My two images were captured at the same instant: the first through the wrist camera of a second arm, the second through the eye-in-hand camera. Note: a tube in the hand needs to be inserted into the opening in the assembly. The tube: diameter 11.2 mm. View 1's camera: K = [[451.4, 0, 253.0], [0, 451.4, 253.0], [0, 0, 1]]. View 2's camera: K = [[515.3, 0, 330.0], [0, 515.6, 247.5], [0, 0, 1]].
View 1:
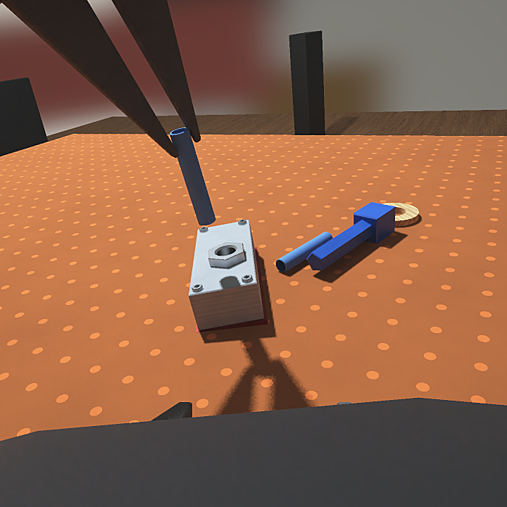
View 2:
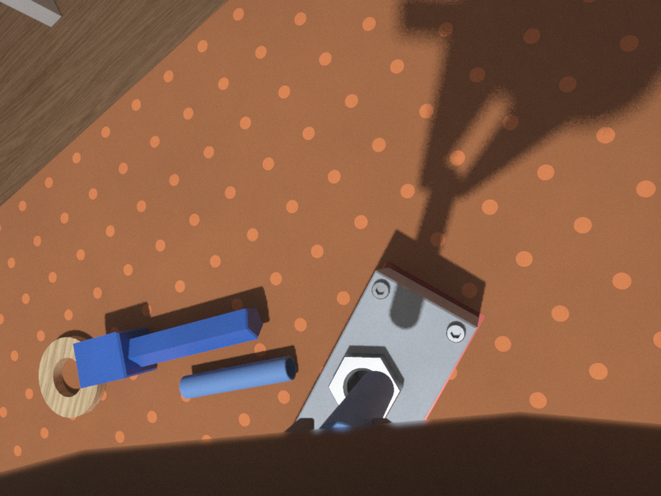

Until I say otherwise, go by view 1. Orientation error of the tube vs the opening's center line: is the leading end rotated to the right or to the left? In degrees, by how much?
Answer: 3° right
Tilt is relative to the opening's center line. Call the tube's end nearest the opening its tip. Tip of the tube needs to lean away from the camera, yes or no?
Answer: No
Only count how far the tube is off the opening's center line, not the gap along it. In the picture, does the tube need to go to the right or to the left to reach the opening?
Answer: It needs to go to the right.
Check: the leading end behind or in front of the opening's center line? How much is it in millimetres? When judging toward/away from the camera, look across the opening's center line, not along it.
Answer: 12.1 mm in front
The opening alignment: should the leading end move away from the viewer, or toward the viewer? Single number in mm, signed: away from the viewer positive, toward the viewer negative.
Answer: 12.1
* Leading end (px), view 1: (207, 221)
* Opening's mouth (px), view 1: (225, 250)
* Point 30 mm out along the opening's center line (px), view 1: (216, 209)
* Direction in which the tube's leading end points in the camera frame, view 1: [0.22, 0.83, 0.52]
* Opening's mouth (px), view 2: (363, 389)
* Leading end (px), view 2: (376, 388)
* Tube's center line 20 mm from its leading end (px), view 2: (366, 404)
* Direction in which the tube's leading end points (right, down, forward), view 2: [0.22, 0.05, 0.97]
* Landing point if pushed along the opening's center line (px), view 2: (393, 368)
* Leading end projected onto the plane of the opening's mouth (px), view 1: (217, 260)
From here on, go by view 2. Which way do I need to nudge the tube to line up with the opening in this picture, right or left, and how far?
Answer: Left, 11.2 mm
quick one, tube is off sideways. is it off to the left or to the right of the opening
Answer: to the right
